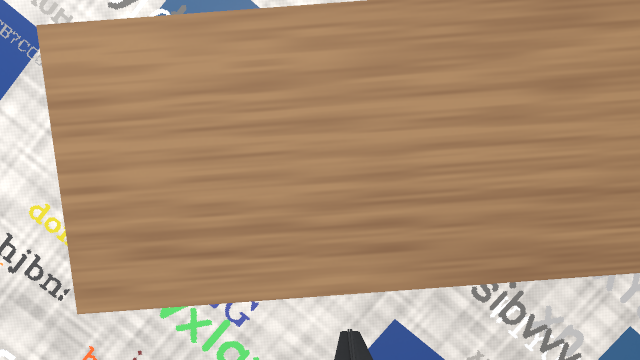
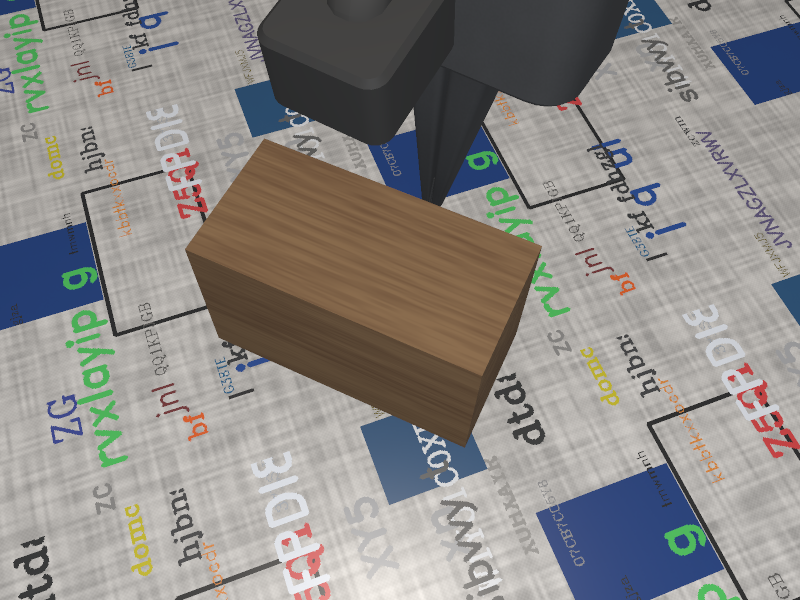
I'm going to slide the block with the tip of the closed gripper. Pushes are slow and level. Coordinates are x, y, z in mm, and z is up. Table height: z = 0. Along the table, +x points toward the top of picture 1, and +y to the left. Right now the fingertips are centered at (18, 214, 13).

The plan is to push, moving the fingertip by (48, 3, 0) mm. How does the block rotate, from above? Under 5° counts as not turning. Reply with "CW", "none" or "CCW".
none

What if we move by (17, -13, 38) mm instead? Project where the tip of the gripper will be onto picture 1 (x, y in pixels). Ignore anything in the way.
(421, 346)

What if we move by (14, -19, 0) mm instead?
(411, 296)
